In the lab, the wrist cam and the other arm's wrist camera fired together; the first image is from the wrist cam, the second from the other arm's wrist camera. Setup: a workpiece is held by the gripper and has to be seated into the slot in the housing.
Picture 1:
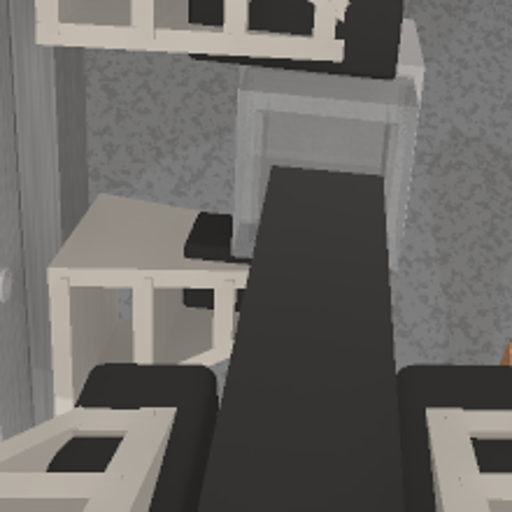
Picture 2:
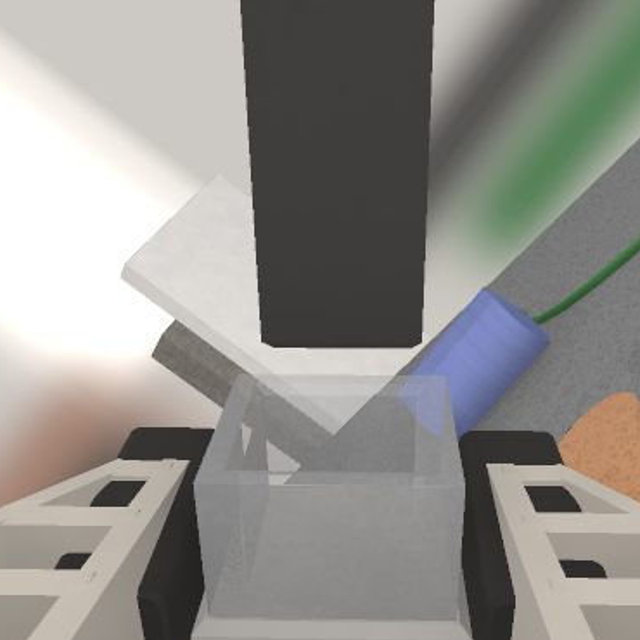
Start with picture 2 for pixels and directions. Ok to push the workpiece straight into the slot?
Yes. It's lined up and straight, so slide it straight in.
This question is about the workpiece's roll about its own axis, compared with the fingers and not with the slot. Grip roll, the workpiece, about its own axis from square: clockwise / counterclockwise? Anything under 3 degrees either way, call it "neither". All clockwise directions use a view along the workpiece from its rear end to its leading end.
clockwise
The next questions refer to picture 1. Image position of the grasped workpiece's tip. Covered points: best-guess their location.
(323, 219)
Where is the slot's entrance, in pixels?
(321, 184)
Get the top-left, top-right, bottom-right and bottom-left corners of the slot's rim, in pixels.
(262, 117), (390, 129), (377, 247), (256, 236)
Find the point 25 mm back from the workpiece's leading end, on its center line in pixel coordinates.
(316, 306)
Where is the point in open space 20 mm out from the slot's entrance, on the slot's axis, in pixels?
(316, 241)
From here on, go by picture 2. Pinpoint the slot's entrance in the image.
(335, 422)
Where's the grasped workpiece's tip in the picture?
(344, 324)
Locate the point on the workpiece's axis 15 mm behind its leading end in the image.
(343, 162)
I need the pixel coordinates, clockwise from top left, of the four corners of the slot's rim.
(262, 386), (417, 387), (424, 466), (237, 464)
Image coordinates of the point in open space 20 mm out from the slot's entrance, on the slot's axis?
(332, 224)
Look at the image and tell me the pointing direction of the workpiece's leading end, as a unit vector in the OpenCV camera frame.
[0.01, 0.89, 0.45]
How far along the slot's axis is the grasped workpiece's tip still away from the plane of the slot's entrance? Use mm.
10.3 mm
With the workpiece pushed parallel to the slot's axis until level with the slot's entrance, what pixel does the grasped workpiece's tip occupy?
(345, 420)
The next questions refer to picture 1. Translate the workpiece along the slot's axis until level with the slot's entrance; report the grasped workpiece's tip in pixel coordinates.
(325, 191)
